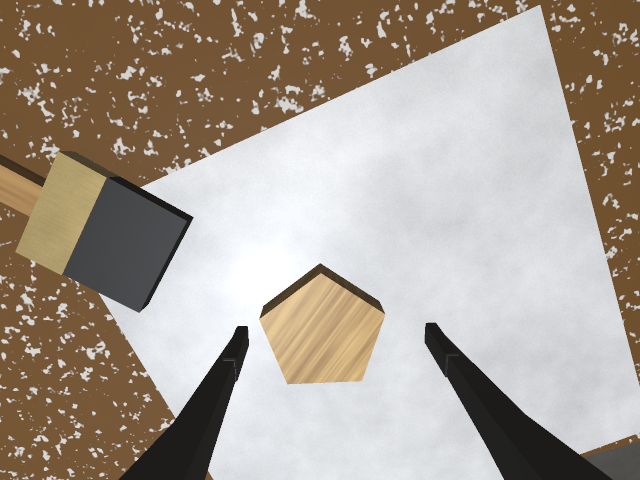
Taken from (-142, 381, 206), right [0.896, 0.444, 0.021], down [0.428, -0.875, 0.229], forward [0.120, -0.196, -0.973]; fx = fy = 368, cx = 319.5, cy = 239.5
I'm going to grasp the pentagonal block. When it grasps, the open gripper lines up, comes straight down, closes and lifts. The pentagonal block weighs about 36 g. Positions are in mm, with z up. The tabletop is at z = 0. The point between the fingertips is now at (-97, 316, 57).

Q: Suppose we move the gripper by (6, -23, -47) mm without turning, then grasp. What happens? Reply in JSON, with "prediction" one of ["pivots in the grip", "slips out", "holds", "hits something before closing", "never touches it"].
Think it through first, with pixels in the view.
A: Open fingertips: (255, 334) and (389, 332)
Their height above the table: 11 mm
Way in: clear.
The fingers overlap it by 8 mm from their tips.
Width at the pads: 63 mm
Once gripped, the pads press on it about 20° from head-on.
Weight: about 36 g
Center of mass: (322, 328), 3 mm horizontally from the middle of where it's gripped
The pads can hold that.
Answer: {"prediction": "holds"}

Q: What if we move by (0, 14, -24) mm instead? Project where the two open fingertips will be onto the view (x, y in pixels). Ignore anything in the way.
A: (268, 289) and (424, 287)

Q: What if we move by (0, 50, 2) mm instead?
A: (297, 237) and (486, 234)

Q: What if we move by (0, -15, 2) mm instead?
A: (234, 365) and (409, 362)

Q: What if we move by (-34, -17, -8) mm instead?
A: (168, 328) and (337, 325)

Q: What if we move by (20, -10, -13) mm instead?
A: (281, 356) and (440, 353)

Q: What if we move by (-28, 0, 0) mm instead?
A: (189, 310) and (369, 307)

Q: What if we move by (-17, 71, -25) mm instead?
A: (285, 169) and (452, 167)

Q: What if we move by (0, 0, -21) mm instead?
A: (255, 315) and (412, 312)
